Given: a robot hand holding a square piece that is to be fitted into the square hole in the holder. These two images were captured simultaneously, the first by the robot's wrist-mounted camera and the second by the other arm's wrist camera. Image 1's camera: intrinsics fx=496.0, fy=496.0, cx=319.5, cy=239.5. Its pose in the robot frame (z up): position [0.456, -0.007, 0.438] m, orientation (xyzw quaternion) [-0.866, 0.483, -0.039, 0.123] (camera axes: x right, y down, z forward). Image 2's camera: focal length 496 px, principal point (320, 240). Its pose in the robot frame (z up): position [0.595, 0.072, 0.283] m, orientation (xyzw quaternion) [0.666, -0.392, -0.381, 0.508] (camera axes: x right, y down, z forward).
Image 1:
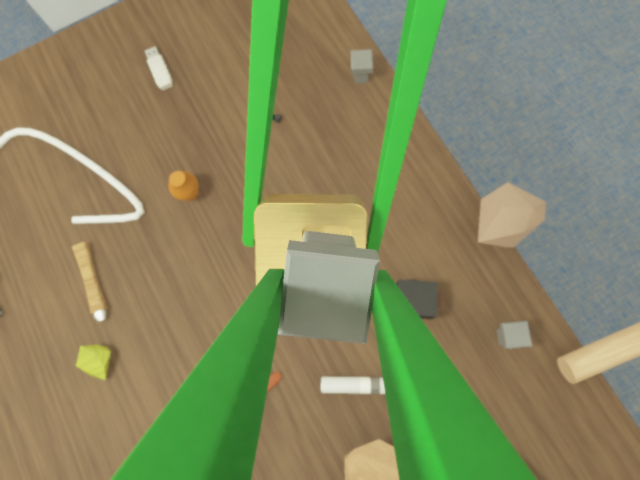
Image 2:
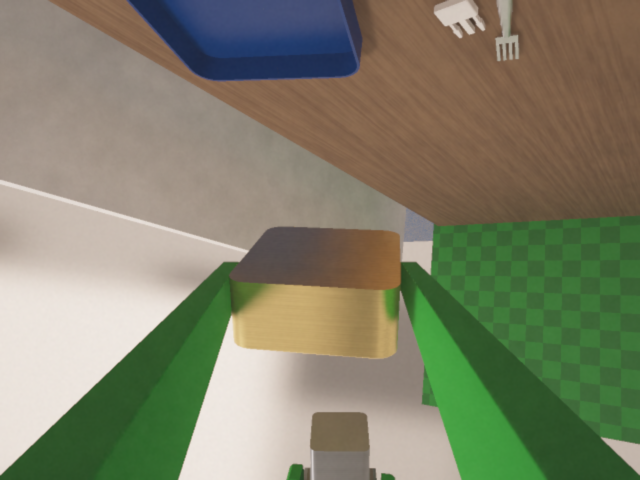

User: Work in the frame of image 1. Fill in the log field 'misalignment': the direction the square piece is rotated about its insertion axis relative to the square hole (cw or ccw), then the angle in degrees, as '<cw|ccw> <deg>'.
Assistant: cw 6

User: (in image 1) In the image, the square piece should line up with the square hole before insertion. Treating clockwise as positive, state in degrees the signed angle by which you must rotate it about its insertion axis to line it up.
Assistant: -6°

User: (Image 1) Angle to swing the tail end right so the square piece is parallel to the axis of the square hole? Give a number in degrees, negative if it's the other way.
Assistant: -1

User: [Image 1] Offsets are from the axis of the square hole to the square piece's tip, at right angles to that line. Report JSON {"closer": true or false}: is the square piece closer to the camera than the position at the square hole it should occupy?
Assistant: {"closer": true}

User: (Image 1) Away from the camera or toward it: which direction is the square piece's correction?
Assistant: Away from the camera.

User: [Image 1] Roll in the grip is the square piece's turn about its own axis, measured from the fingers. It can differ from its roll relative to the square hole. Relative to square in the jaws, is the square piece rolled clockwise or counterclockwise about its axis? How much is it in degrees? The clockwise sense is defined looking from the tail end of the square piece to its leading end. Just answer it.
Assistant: clockwise, 6°

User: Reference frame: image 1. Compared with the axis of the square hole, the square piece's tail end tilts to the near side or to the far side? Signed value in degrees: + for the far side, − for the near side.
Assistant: 0

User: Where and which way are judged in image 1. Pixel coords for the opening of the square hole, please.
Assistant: (326, 249)

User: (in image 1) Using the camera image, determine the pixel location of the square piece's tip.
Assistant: (326, 258)

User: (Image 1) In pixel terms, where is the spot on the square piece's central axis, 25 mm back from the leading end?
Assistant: (327, 292)

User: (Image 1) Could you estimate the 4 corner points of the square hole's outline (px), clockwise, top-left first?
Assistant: (301, 225), (351, 225), (350, 272), (302, 271)

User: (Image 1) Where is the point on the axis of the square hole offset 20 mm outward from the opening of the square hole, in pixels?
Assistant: (325, 268)

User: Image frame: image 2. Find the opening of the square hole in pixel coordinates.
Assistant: (342, 322)

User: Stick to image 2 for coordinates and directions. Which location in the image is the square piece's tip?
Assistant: (339, 430)

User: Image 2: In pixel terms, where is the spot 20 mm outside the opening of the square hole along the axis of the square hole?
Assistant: (341, 393)

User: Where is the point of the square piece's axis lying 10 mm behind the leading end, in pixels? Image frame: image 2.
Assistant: (339, 463)

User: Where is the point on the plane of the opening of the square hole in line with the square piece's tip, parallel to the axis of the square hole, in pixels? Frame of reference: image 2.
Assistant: (340, 334)

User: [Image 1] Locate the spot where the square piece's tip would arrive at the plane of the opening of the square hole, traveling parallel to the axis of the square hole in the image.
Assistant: (326, 232)
